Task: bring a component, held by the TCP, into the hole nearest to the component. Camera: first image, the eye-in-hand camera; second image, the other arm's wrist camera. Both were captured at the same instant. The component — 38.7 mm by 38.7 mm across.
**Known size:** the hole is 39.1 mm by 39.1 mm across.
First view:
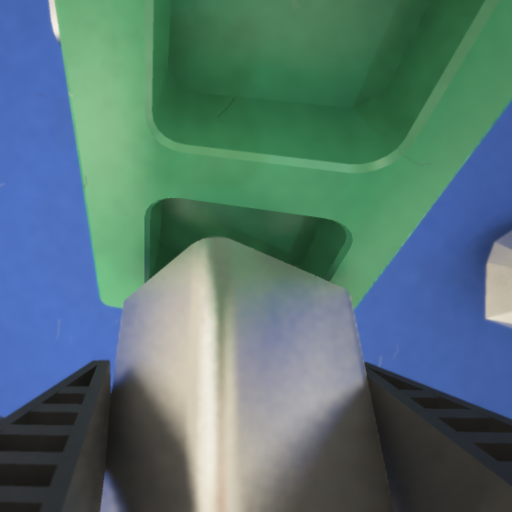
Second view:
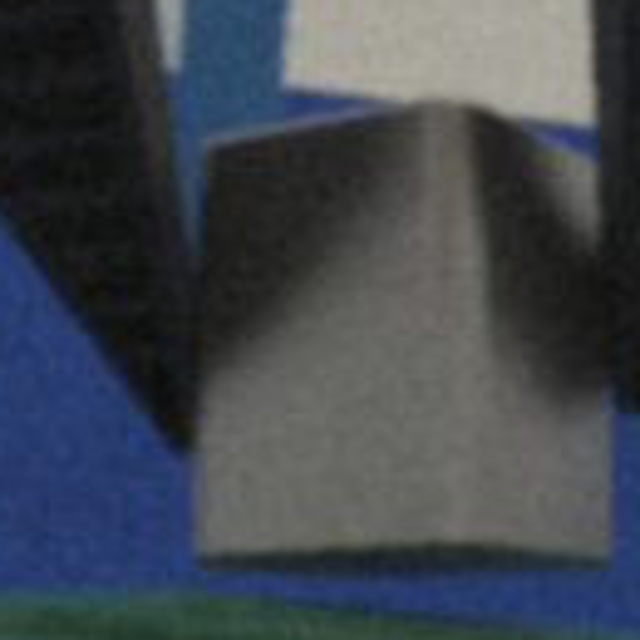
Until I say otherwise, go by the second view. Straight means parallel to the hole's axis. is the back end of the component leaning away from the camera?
yes
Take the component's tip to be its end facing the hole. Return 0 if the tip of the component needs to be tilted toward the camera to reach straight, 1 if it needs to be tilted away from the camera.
1
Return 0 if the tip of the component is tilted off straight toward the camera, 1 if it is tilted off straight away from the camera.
0
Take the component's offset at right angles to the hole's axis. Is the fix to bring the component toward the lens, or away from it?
Toward the lens, 3.8 mm.
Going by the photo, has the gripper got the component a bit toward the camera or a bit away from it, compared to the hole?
A bit away from the camera, 3.8 mm.
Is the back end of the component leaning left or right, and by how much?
Left, 6°
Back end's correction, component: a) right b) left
a
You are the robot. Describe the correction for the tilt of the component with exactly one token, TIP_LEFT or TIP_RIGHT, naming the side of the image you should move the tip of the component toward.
TIP_LEFT
